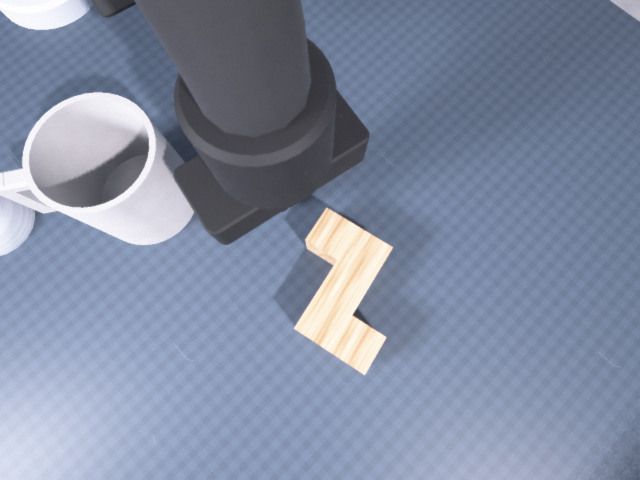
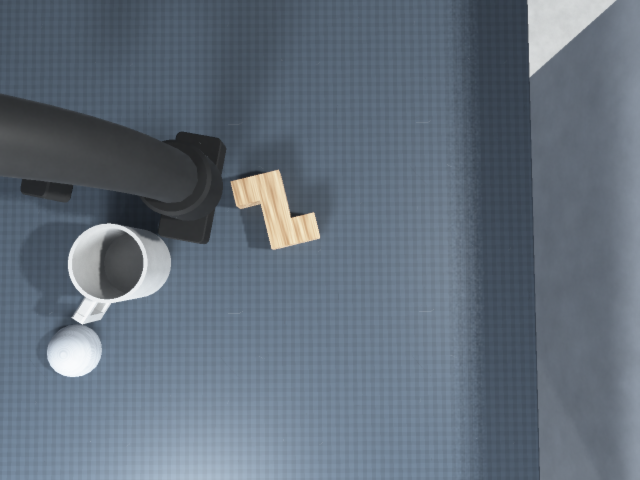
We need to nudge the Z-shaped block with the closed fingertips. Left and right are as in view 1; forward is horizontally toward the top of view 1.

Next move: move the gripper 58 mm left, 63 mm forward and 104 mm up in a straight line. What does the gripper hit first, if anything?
Nothing
